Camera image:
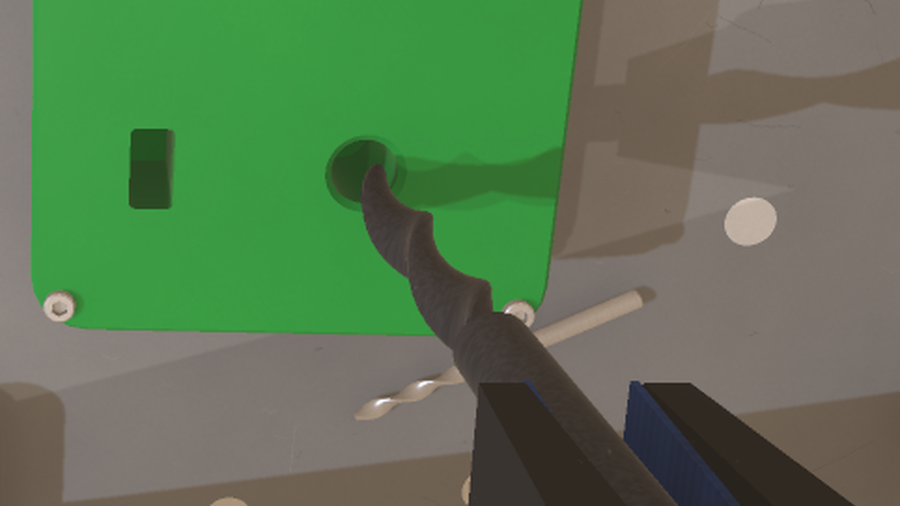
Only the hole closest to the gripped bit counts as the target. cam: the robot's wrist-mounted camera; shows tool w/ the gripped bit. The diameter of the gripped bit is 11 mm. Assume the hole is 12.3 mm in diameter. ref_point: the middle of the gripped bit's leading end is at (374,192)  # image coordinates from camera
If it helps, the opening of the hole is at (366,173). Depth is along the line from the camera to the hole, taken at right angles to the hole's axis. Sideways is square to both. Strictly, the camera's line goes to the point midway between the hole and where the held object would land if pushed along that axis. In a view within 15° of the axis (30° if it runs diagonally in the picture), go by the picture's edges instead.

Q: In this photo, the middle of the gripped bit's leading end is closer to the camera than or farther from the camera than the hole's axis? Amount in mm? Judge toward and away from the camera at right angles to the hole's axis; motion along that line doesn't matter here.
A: farther, 3 mm

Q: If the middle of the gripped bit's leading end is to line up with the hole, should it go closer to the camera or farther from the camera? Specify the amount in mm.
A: closer, 3 mm

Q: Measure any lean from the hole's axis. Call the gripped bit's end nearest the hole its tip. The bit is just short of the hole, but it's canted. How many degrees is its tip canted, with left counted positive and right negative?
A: +3°

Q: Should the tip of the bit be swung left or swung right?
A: It should be swung right.
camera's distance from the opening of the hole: 24.1 cm
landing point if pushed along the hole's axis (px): (371,186)
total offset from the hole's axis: 3 mm
